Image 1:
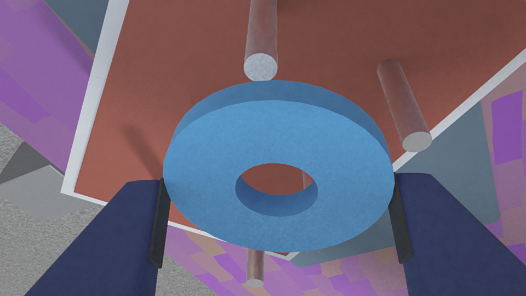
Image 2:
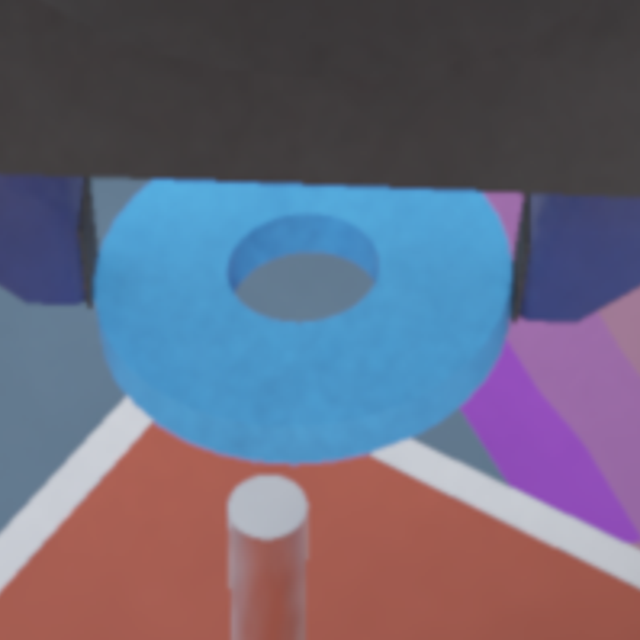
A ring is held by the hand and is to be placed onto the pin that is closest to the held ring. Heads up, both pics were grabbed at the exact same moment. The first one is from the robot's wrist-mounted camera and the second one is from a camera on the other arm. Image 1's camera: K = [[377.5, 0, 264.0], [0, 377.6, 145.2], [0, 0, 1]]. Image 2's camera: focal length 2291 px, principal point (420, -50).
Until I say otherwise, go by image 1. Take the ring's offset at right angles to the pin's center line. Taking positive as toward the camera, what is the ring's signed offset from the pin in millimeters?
-1 mm
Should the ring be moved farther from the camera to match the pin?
No
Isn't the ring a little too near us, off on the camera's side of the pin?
No
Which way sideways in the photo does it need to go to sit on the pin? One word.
left
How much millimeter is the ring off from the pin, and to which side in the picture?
5 mm to the right
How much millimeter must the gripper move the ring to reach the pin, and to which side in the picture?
5 mm to the left
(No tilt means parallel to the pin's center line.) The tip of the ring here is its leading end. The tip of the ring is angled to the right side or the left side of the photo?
It is angled to the right side.
